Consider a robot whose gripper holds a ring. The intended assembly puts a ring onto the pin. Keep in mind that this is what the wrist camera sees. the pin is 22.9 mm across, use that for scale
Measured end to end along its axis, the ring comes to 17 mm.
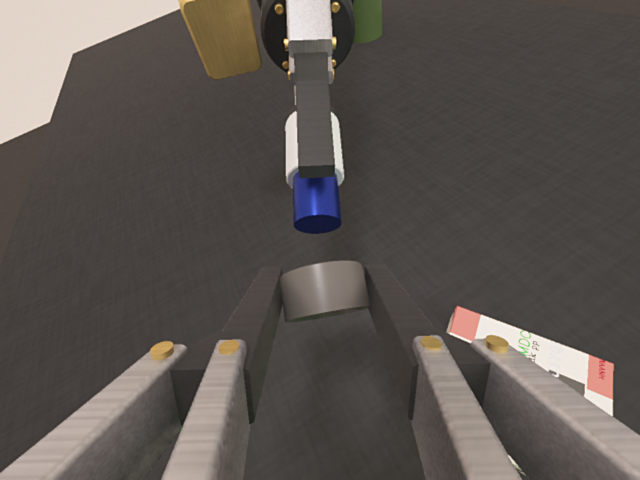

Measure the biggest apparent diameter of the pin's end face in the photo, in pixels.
48
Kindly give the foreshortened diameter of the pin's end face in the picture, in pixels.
19
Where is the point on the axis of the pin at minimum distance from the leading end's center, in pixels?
[320, 276]
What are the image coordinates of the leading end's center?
[320, 272]
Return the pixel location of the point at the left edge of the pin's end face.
[293, 226]
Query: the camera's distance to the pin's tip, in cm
12.8 cm
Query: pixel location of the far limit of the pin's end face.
[318, 233]
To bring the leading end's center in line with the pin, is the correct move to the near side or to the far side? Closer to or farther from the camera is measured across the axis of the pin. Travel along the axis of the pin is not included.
Far side
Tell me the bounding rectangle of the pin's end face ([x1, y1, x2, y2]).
[293, 214, 341, 233]
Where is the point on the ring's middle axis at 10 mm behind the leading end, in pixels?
[325, 296]
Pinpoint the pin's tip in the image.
[317, 225]
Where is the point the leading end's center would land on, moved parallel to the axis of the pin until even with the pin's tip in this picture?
[317, 219]
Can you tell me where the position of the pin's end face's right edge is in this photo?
[341, 223]
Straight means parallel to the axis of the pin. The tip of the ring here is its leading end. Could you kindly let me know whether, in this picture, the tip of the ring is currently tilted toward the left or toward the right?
The tip is tilted toward the left.
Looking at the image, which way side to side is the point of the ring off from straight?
Left
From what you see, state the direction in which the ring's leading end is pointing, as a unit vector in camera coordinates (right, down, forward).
[-0.17, -0.93, 0.33]
